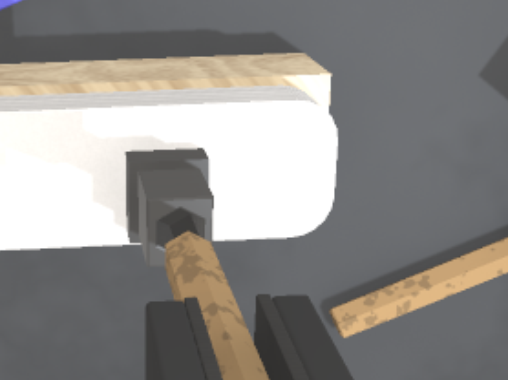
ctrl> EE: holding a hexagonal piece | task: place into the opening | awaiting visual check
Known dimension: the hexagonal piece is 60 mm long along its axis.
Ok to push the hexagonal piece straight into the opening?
Yes. It's lined up and straight, so push it straight in.
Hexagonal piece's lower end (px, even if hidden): x=187, y=253
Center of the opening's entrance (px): x=180, y=232
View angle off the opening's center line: 25°
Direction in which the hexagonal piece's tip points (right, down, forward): [-0.04, -0.33, 0.94]
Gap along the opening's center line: 0.0097 m
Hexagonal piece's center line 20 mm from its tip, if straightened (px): x=205, y=305
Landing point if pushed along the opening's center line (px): x=179, y=233
